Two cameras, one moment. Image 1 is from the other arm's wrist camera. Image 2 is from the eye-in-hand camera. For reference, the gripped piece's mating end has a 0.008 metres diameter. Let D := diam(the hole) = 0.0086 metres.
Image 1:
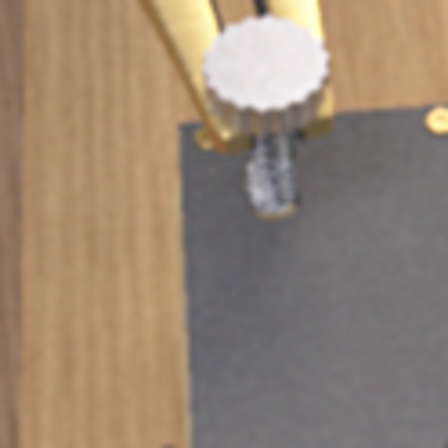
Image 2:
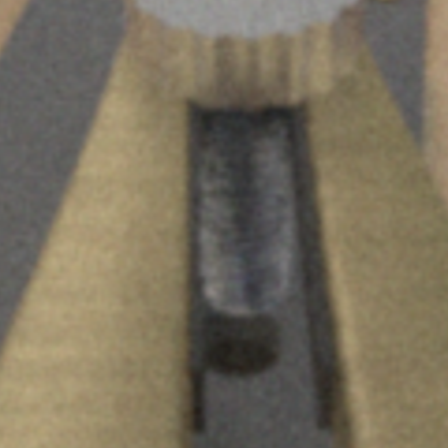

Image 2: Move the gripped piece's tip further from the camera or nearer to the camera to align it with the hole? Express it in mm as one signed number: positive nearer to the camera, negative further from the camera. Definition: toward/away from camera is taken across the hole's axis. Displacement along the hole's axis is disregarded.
+2.7
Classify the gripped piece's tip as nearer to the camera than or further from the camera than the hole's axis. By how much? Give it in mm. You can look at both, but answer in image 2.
2.7 mm further
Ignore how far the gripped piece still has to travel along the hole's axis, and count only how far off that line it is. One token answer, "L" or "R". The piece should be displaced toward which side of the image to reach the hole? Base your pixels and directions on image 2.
L
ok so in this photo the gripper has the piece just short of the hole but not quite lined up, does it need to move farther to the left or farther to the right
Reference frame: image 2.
farther to the left
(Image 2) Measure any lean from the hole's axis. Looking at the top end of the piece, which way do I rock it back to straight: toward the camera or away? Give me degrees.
Toward the camera, 2°
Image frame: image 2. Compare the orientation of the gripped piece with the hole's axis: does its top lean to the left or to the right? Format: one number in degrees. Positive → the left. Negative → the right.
-1
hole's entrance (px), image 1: x=273, y=199
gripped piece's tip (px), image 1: x=272, y=196
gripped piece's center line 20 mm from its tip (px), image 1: x=268, y=117
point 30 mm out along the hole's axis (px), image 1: x=268, y=75
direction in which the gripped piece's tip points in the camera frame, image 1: [0.05, 0.57, 0.82]
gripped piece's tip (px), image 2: x=244, y=286
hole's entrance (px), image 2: x=237, y=340
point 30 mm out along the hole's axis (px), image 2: x=231, y=68
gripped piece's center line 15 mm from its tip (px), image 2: x=244, y=153
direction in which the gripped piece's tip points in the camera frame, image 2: [0.03, 0.89, 0.45]
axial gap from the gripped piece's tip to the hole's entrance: 4.0 mm
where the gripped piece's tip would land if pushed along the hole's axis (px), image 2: x=245, y=318
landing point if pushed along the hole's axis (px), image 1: x=272, y=212
